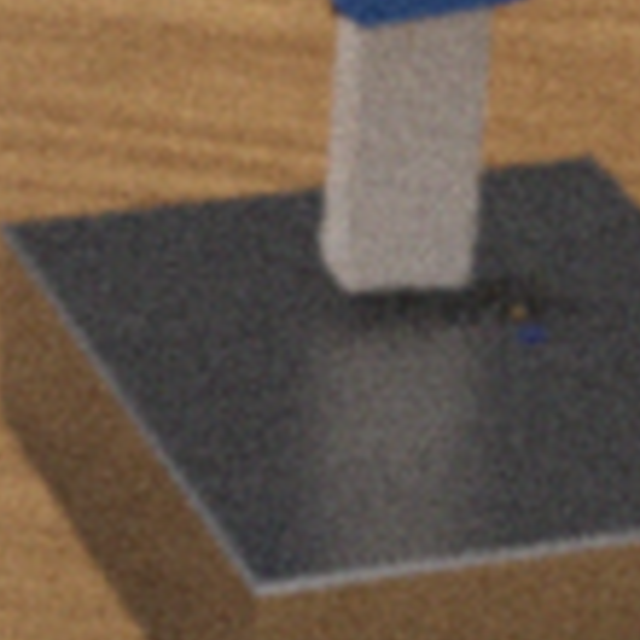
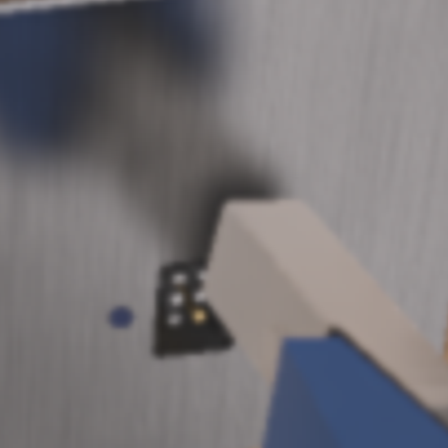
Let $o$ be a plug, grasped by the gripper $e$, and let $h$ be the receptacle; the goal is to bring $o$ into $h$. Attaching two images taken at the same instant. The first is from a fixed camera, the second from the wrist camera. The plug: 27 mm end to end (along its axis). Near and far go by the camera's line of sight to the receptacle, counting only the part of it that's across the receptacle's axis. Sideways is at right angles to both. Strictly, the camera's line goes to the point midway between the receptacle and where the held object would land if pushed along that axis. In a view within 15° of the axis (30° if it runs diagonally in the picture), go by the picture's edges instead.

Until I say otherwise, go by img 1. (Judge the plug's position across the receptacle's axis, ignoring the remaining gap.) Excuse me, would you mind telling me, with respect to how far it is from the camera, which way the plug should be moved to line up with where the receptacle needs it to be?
Nearer the camera
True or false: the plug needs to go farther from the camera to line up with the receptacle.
False
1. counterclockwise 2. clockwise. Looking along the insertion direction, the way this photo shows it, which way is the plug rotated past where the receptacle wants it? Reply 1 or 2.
2
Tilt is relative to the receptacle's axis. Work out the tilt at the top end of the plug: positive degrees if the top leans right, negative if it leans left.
+2°
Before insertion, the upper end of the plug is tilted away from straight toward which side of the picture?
Right
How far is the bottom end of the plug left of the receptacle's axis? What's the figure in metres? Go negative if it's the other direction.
0.0070
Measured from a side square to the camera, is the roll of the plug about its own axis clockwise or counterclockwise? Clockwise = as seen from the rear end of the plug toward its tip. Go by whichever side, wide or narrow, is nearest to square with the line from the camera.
counterclockwise
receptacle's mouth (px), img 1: (497, 299)
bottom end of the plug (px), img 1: (395, 270)
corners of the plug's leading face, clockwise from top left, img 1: (320, 252), (448, 248), (470, 288), (341, 292)
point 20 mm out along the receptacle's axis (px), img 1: (513, 20)
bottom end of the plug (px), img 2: (251, 247)
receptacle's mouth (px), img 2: (196, 307)
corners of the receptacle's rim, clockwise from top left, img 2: (158, 264), (244, 254), (234, 350), (151, 359)
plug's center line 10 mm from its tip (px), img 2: (310, 320)
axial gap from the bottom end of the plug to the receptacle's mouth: 0.0015 m
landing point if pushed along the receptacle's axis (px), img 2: (243, 237)
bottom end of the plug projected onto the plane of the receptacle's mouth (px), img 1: (394, 289)
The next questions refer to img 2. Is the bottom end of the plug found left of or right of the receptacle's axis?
right
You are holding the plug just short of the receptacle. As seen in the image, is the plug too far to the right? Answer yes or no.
Yes
